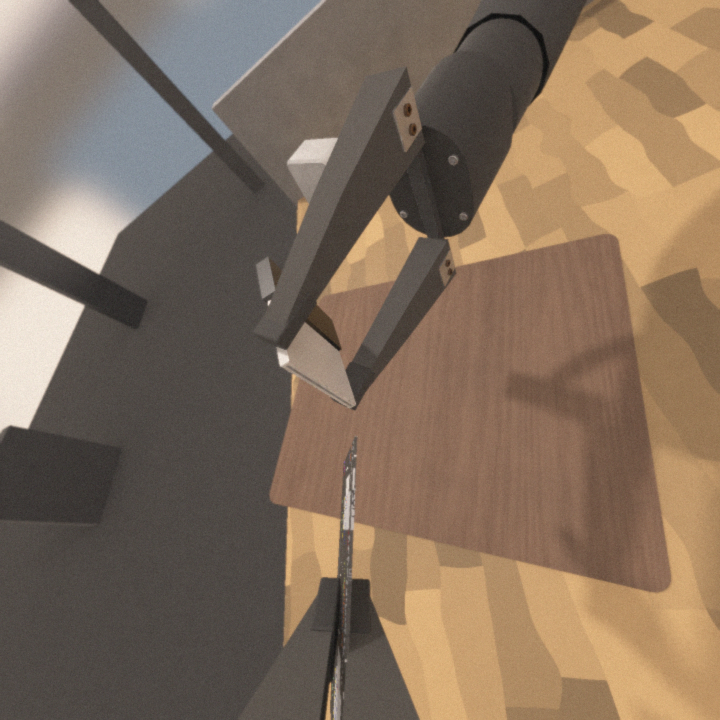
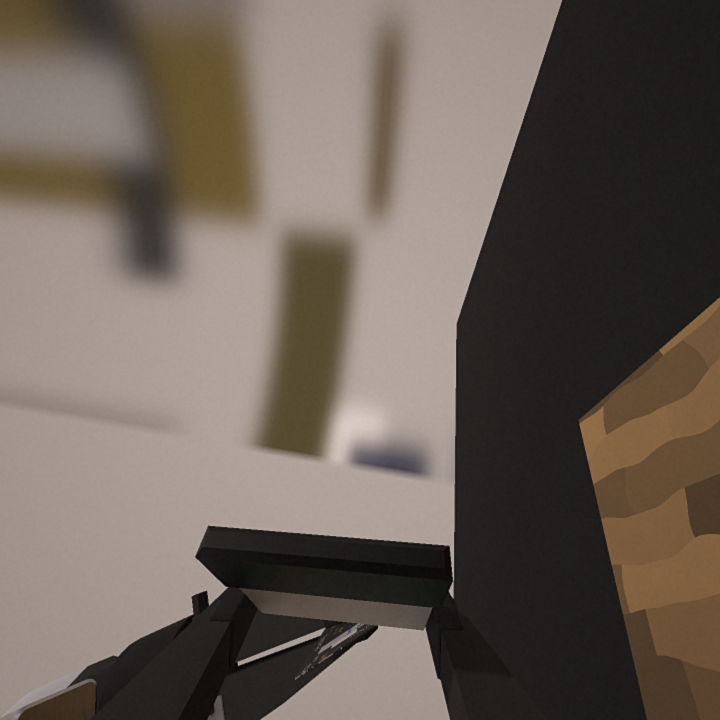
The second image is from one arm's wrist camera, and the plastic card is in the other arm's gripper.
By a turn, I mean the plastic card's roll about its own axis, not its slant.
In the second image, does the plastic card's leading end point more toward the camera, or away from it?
Toward
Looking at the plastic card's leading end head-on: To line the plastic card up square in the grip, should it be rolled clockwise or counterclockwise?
Clockwise
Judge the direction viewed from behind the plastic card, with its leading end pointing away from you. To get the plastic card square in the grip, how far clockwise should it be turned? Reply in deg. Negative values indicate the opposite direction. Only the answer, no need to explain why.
-6.9
